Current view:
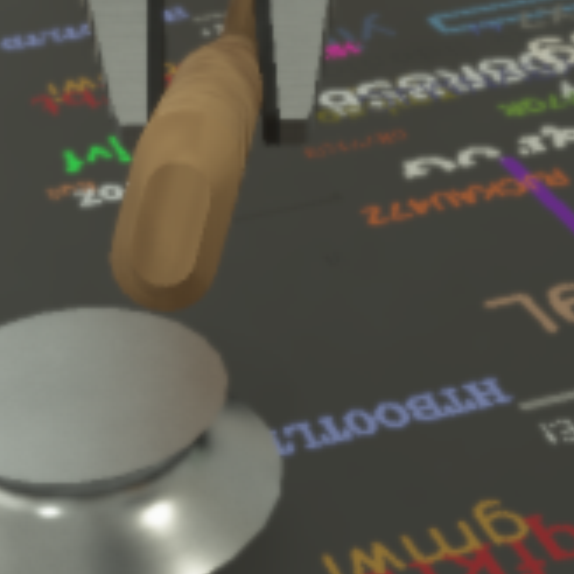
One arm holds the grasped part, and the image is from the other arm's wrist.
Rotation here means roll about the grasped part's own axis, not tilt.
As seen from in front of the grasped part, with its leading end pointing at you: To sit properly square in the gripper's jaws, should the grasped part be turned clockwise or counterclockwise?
Counterclockwise
